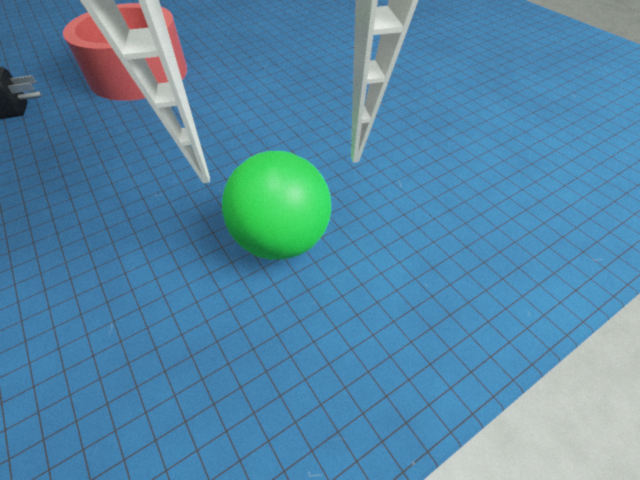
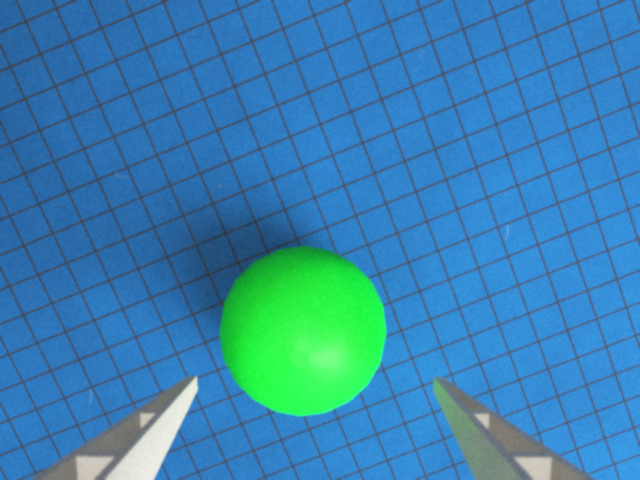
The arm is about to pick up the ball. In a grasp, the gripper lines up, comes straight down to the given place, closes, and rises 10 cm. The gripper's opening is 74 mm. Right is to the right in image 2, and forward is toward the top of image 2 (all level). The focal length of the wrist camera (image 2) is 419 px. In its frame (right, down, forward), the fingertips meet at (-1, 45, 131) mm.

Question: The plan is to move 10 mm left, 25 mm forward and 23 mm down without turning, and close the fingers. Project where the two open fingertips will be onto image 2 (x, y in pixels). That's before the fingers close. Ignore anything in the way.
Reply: (184, 288) and (390, 289)

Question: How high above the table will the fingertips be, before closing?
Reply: 42 mm

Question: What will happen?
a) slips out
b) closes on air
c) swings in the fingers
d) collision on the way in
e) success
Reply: a

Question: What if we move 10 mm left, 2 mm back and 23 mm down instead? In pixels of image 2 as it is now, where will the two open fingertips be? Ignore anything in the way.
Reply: (187, 360) and (388, 361)

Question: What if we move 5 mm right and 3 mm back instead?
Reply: (214, 390) and (450, 391)
